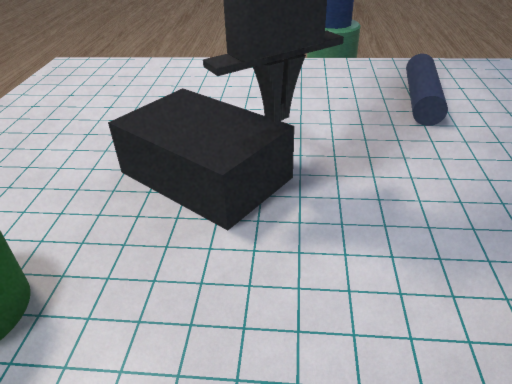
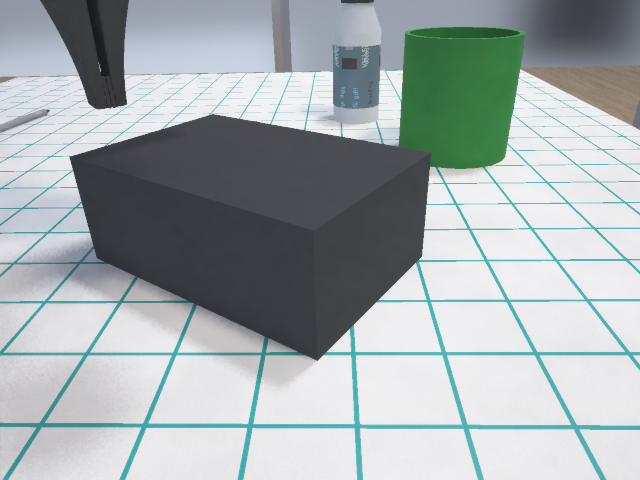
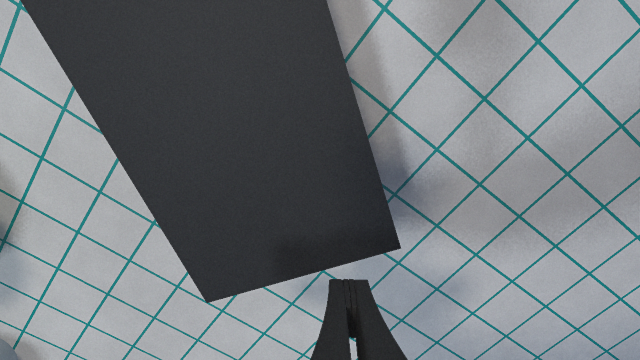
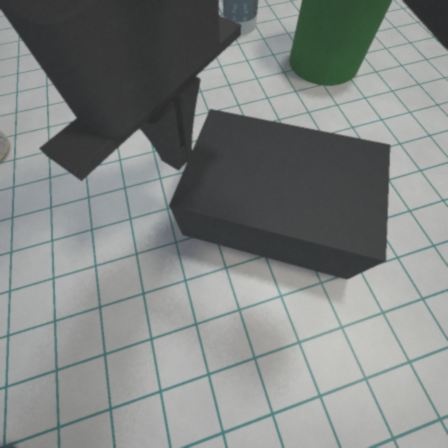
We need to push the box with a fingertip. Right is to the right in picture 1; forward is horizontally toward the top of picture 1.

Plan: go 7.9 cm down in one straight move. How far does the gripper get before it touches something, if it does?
About 1.9 cm
